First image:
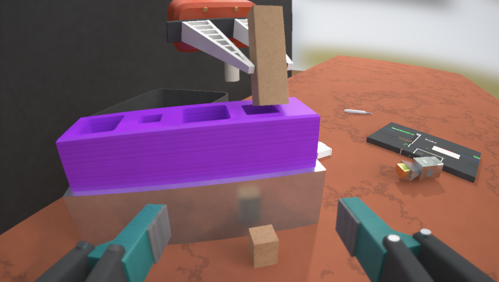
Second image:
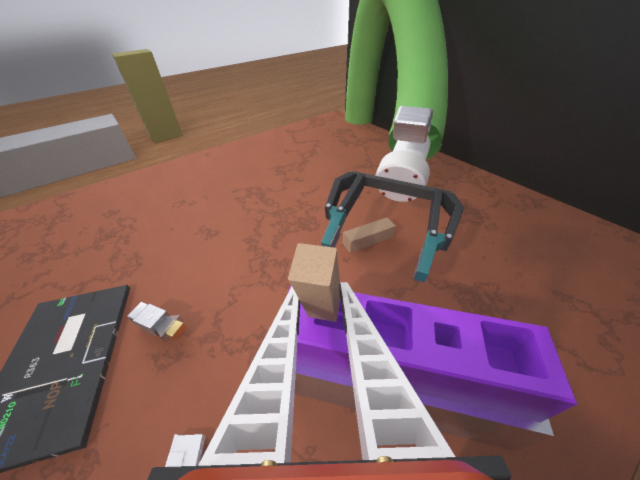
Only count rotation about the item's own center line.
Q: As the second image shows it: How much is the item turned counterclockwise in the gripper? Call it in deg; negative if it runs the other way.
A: -13
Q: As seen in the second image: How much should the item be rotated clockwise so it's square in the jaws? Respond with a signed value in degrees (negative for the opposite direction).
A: -13
